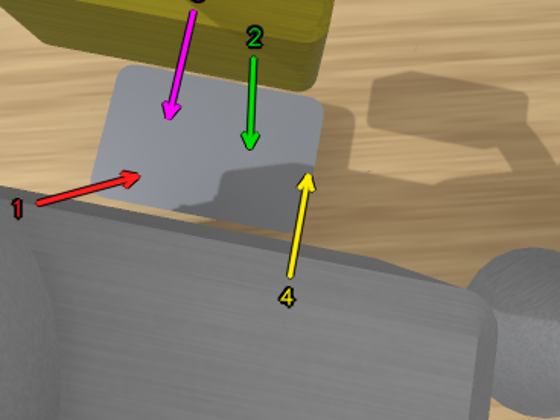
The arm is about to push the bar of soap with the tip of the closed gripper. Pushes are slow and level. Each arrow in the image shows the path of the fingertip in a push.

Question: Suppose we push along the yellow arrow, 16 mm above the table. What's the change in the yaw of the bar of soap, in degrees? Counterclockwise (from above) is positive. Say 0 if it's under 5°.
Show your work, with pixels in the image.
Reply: The push goes from [290, 276] to [308, 176].
In the image, it goes mostly up.
The center of mass is at [213, 151].
The push's line passes right of the center of mass.
Pushing up, right of the center of mass, turns it counterclockwise.
Answer: 30
